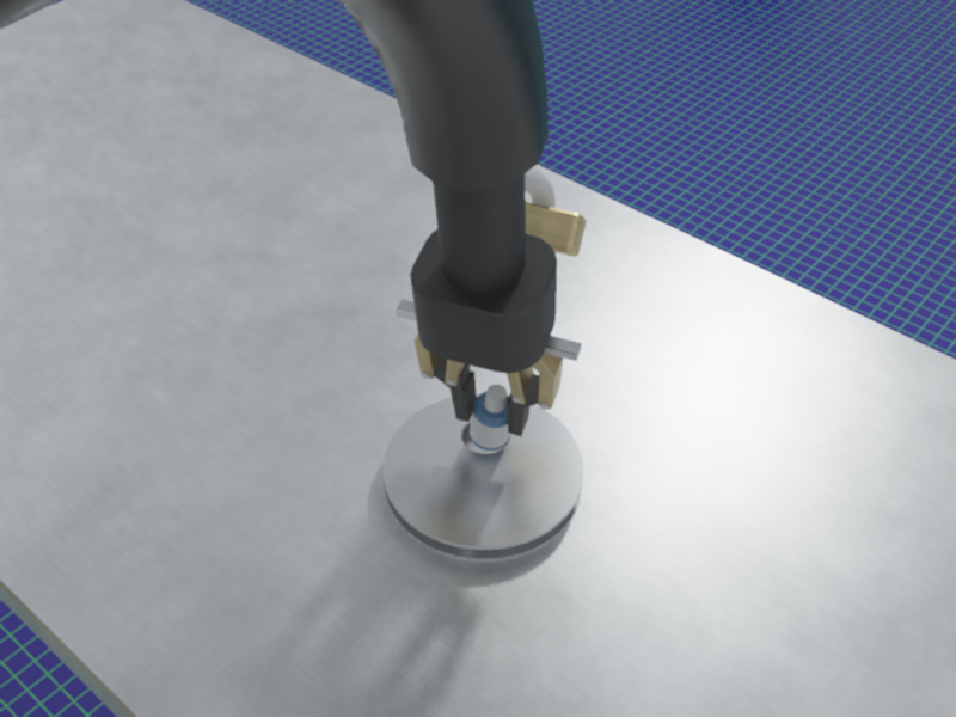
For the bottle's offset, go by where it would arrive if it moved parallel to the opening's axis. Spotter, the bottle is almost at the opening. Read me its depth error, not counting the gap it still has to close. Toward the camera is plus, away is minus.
+4.9 mm
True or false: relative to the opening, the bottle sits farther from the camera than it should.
False
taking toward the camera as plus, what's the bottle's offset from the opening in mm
+4.9 mm
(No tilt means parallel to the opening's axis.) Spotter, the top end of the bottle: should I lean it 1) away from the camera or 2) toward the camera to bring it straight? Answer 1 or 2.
1
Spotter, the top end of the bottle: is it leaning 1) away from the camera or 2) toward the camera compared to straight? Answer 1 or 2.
2
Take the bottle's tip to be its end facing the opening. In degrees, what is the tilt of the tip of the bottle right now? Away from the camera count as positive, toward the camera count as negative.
+8°
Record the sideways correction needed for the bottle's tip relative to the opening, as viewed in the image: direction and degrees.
Right, 5°
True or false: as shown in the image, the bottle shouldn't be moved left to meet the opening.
False
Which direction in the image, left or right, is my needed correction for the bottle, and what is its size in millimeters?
Left, 1.9 mm
